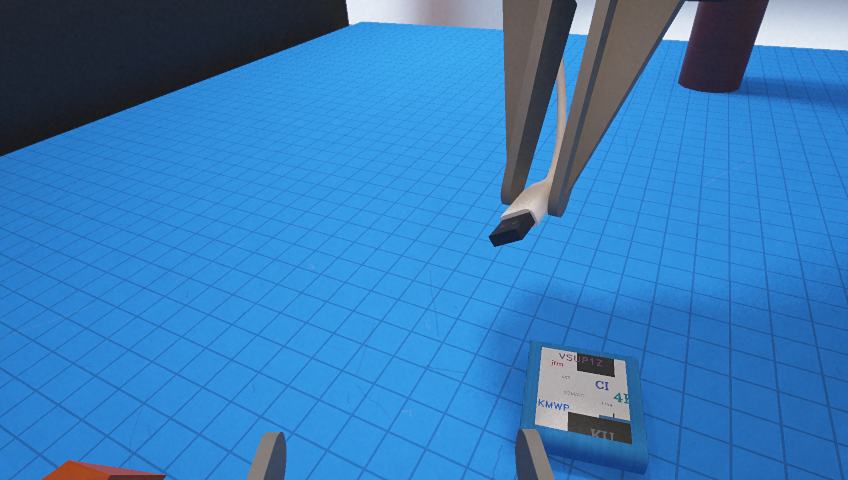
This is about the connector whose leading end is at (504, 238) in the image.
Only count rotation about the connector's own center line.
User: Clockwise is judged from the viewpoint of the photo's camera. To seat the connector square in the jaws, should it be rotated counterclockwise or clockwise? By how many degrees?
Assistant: clockwise, 32.0°
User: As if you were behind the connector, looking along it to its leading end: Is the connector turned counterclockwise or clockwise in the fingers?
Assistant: clockwise
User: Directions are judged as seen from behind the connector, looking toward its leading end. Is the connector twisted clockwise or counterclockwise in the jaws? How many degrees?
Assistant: clockwise, 32.0°
